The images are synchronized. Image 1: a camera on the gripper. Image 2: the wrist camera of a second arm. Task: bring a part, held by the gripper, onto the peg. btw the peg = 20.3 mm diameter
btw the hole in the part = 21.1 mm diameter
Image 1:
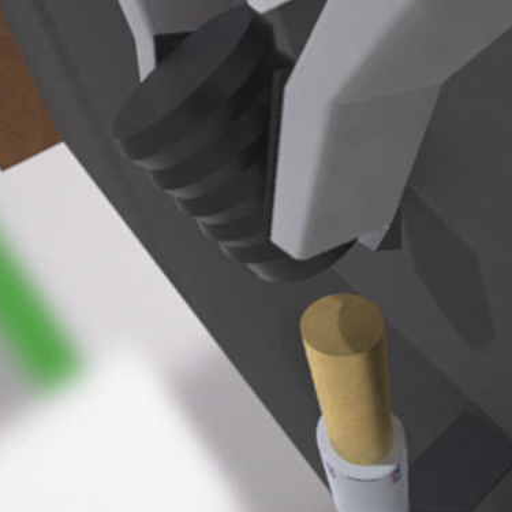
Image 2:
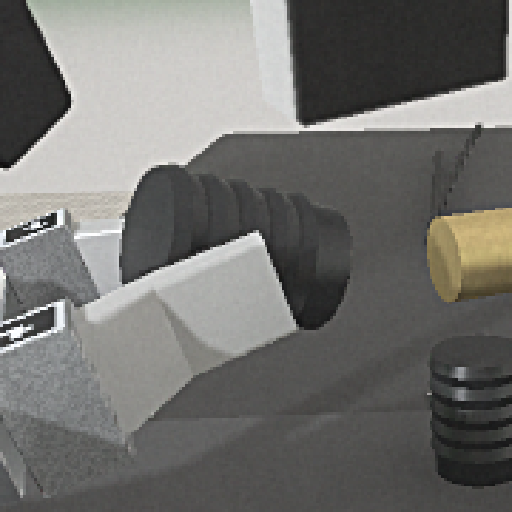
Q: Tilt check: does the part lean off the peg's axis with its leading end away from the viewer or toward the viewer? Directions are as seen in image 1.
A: Away
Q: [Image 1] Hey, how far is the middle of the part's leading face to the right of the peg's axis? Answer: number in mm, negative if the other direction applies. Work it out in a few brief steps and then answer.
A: Leading end at (304, 227), peg at (340, 323)
Gap along the axis ≈ 31.2 mm
Pushed straight on, it lands at (324, 325)
Its miss has a component of 16.4 px to the left
Scale that way ≈ 4.09 px/mm
Offset = 16.4 / 4.09 = 4.0 mm
So: -4.0
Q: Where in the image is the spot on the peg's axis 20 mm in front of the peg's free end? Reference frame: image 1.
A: (331, 264)
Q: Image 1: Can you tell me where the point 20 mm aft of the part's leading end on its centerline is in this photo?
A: (250, 160)
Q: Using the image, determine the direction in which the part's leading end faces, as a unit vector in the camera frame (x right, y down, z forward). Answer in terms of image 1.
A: [0.61, 0.57, 0.55]
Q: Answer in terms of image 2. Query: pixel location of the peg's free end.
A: (443, 260)
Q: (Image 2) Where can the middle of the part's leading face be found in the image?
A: (319, 268)
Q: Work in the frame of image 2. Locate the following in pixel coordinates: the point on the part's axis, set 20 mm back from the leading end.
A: (237, 253)
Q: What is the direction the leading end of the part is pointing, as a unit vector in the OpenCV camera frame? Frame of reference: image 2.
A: [0.80, 0.11, 0.59]
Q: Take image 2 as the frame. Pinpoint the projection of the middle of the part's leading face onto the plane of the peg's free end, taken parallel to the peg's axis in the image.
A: (447, 249)
